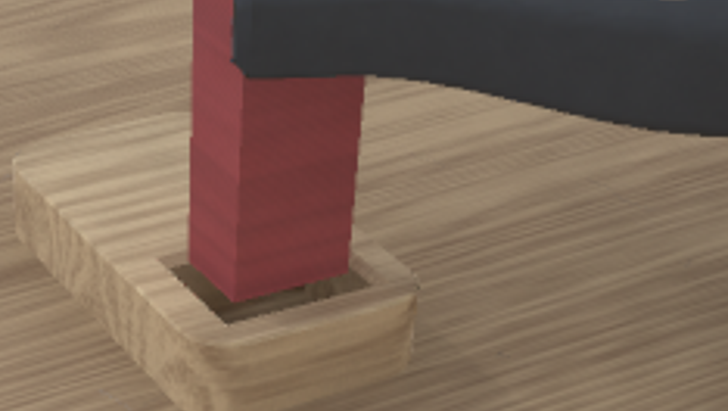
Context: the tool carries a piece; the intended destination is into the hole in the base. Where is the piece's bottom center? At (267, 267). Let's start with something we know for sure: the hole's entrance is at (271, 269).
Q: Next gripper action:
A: It's lined up and straight, so slide it straight in.
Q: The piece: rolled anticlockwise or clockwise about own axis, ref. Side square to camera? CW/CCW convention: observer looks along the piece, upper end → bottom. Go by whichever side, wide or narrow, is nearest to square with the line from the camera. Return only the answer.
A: Anticlockwise
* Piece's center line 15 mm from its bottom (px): (272, 174)
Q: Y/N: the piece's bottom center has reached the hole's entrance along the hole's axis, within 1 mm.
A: Yes
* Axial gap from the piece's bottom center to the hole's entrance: 0 mm
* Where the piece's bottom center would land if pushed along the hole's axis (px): (267, 268)
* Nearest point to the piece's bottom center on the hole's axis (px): (271, 268)
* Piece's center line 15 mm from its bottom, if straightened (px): (272, 174)
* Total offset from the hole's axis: 1 mm
